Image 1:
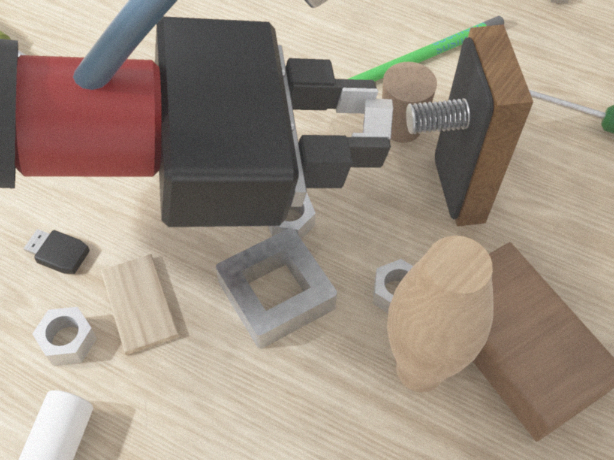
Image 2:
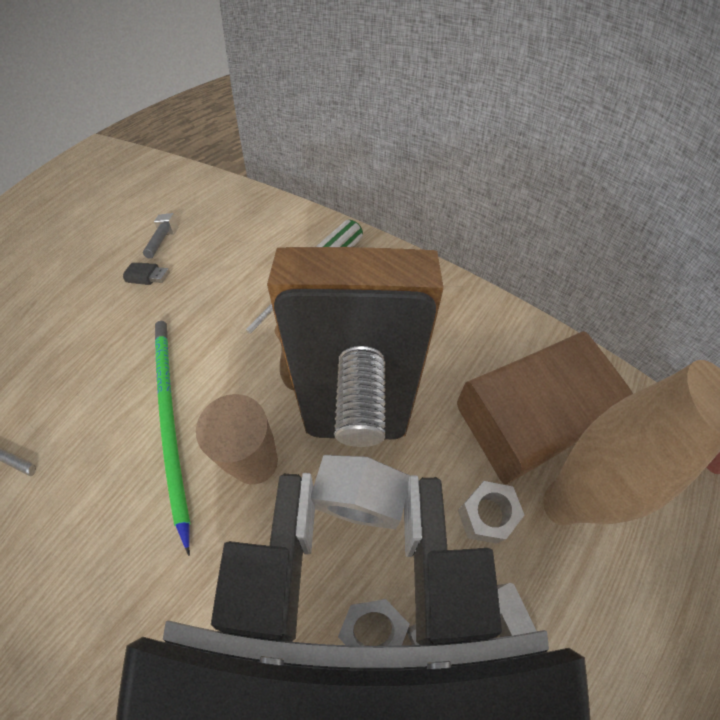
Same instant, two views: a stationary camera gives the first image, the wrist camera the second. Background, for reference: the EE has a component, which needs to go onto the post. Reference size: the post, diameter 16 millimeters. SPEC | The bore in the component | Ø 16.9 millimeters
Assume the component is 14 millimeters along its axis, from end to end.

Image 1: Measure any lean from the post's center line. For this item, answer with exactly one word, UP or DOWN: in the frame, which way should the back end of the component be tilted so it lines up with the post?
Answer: DOWN
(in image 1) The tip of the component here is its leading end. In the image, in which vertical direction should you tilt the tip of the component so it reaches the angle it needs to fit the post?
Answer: Up
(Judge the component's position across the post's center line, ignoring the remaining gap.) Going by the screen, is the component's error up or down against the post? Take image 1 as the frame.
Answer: The error is down on the screen.
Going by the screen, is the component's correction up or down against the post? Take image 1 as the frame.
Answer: The correction is up on the screen.
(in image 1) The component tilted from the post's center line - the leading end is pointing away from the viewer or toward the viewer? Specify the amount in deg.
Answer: 9 degrees toward
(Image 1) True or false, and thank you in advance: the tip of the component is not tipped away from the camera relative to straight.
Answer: True
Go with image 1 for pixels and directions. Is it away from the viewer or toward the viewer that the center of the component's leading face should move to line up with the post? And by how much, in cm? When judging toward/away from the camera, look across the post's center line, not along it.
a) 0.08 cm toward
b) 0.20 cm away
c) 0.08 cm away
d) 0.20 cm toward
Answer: a
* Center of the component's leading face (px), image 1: (390, 128)
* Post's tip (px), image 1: (409, 119)
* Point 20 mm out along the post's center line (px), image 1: (371, 123)
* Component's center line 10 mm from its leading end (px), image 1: (370, 126)
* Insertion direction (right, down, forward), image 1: [0.99, -0.11, 0.08]
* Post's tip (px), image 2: (359, 438)
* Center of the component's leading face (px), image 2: (366, 472)
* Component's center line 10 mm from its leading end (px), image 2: (358, 503)
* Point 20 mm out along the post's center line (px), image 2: (358, 501)
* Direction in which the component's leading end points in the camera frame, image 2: [0.25, -0.80, 0.54]
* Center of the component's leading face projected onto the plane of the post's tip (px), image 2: (367, 441)
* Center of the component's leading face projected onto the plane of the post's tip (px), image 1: (409, 126)
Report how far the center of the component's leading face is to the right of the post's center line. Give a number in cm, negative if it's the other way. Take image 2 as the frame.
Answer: 0.23
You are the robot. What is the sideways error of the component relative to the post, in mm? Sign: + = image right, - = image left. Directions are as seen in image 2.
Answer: +2.3 mm
